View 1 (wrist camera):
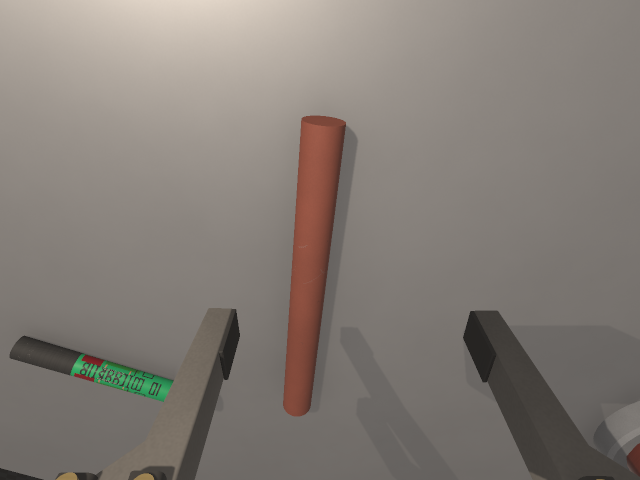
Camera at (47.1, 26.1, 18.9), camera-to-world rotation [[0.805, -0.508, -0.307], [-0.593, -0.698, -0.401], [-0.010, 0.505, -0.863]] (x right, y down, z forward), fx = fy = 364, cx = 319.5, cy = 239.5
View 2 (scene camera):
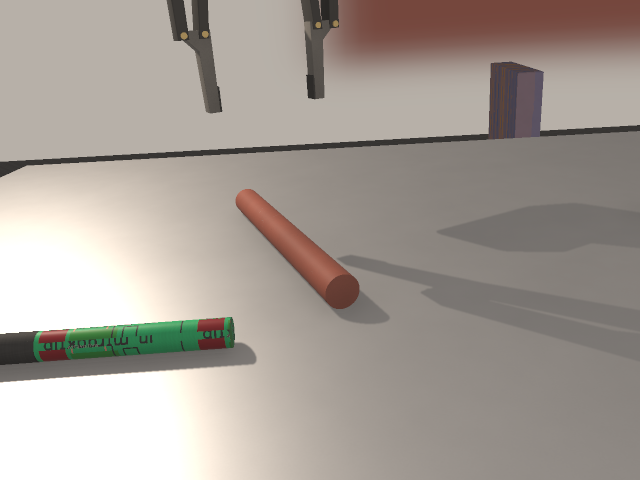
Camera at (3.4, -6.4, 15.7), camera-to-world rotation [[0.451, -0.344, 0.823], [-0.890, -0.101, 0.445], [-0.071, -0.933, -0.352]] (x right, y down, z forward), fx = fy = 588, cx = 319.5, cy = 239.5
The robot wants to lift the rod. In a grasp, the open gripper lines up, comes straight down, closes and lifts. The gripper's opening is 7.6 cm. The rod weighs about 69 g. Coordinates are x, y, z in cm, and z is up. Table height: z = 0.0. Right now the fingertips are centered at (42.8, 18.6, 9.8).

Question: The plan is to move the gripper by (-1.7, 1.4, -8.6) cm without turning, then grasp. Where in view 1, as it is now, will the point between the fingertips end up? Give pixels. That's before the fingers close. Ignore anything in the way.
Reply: (299, 208)

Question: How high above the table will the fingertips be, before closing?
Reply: 1.1 cm

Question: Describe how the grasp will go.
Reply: It's held firmly, and lifts cleanly.
